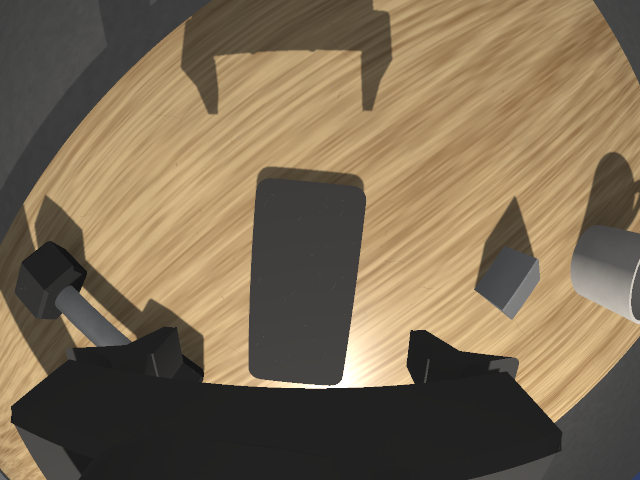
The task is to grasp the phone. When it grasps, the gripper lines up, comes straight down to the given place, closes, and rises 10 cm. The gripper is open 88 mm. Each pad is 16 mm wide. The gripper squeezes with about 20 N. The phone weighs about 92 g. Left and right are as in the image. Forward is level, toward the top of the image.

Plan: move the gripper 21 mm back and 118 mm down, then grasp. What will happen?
It's held firmly, and lifts cleanly.

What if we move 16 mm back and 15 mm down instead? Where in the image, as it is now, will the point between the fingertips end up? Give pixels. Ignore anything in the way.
[295, 365]

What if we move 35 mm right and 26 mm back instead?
[380, 403]
